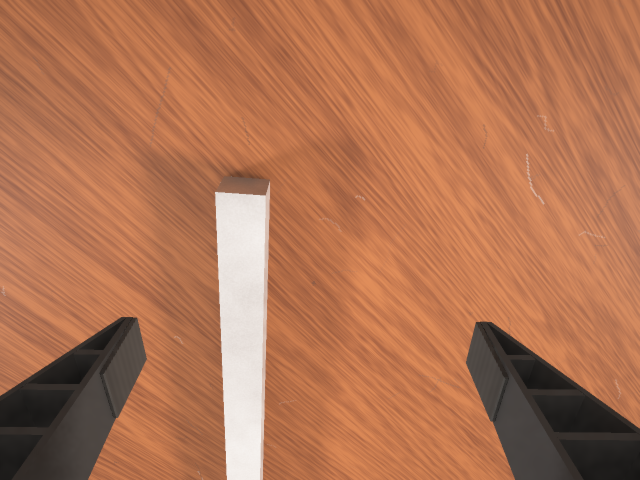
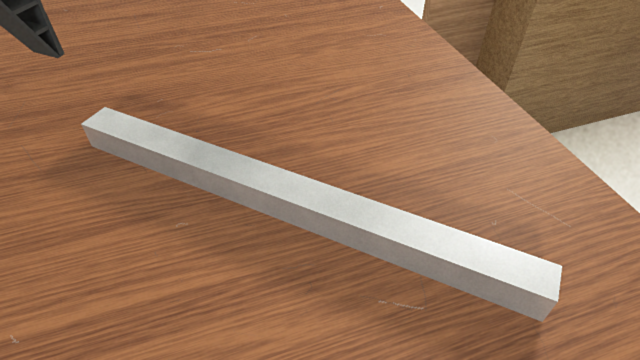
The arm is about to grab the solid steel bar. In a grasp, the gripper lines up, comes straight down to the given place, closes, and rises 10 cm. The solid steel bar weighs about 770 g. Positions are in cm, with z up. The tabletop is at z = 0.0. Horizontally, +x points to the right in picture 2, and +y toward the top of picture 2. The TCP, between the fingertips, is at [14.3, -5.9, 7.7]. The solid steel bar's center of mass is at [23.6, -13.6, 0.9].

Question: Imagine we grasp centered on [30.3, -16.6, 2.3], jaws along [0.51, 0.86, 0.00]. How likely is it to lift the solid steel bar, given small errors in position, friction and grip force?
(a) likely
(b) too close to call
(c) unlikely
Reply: c
